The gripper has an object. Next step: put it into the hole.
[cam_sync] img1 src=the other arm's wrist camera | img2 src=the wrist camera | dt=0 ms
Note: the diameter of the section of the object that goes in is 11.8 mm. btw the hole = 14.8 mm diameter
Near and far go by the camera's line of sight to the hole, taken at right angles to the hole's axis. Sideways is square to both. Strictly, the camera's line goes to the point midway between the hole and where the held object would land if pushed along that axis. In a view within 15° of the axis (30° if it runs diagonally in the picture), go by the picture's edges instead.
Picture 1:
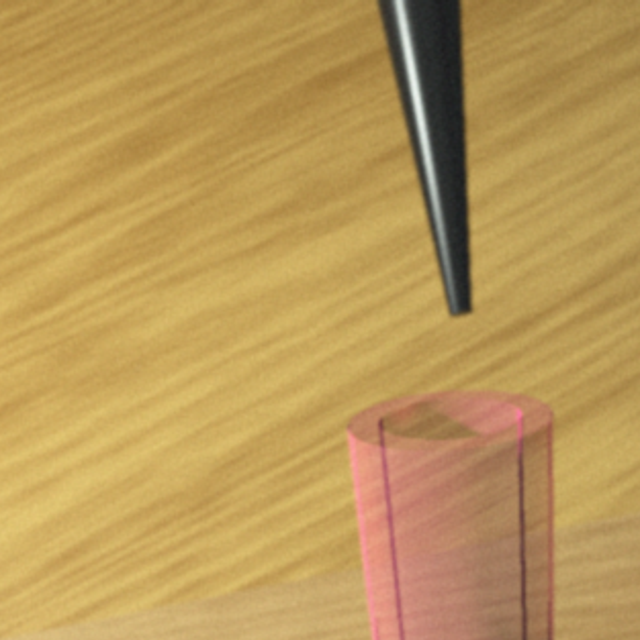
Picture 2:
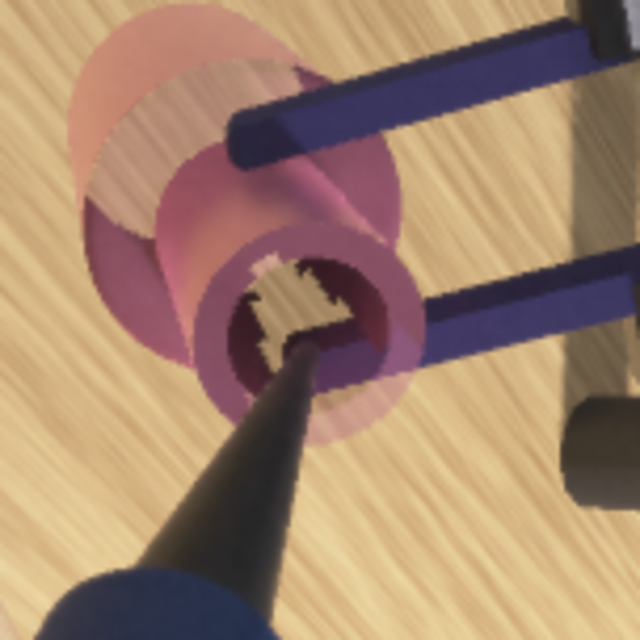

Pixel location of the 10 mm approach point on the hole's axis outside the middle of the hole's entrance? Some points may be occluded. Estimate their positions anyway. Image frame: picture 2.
(325, 367)
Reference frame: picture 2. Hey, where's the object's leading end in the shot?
(306, 353)
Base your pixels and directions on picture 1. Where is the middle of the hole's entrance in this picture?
(449, 417)
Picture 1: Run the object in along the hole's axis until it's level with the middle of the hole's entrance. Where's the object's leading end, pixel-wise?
(466, 412)
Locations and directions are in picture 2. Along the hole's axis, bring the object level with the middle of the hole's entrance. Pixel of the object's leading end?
(290, 323)
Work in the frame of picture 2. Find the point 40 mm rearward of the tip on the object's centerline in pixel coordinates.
(200, 599)
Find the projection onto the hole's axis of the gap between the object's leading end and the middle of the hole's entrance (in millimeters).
10 mm
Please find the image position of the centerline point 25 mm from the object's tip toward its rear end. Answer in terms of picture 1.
(425, 47)
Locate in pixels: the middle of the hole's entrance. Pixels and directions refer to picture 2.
(308, 337)
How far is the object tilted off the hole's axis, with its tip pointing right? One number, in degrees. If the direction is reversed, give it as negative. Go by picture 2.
21
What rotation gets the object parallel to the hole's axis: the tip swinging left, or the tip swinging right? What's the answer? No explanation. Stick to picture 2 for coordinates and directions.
left
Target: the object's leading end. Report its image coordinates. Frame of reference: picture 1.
(461, 314)
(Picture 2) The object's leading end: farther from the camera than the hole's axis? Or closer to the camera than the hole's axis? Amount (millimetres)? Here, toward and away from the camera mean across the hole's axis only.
closer, 2 mm
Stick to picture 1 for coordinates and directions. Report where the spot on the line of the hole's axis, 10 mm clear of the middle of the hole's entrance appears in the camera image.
(443, 318)
